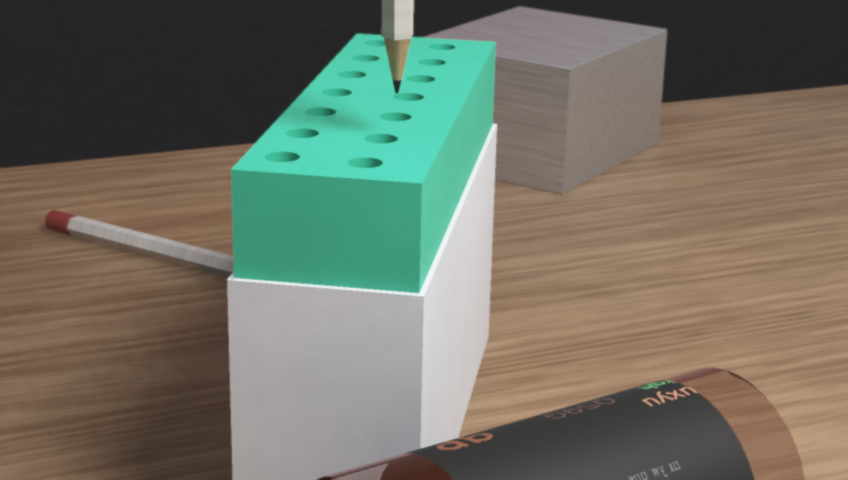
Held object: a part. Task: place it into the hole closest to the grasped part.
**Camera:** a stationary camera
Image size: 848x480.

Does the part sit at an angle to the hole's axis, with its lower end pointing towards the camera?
no
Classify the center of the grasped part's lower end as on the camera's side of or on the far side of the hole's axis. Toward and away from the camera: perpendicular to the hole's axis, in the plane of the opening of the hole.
far side
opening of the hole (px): [381, 138]
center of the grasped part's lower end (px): [396, 93]
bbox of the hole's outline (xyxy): [364, 133, 398, 143]
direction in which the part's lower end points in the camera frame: [-0.02, 0.91, 0.41]
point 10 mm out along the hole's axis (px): [381, 104]
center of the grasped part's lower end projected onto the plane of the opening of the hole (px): [396, 136]
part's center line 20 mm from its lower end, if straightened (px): [397, 23]
